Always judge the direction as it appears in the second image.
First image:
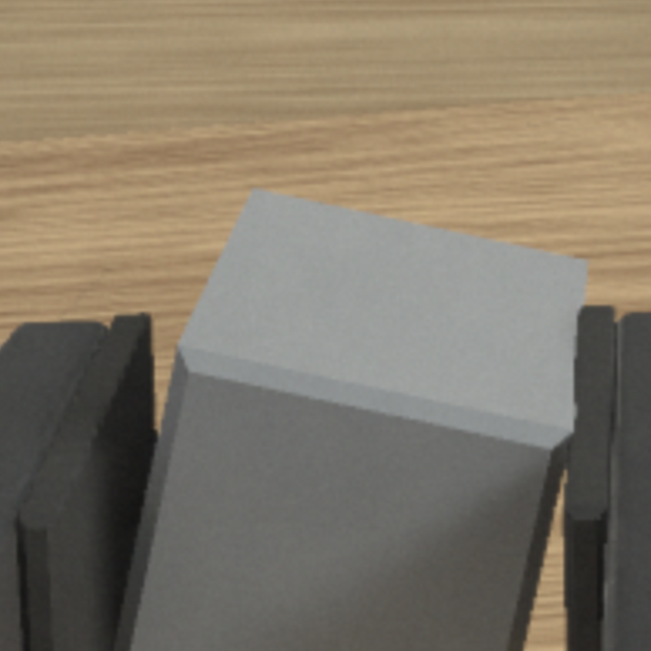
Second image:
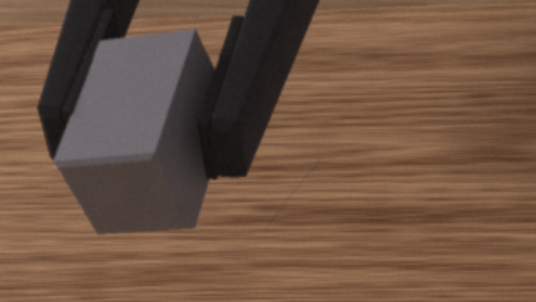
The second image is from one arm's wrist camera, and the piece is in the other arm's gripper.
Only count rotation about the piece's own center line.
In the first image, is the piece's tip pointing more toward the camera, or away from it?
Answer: Away
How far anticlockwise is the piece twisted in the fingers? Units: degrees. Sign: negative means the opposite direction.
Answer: 13
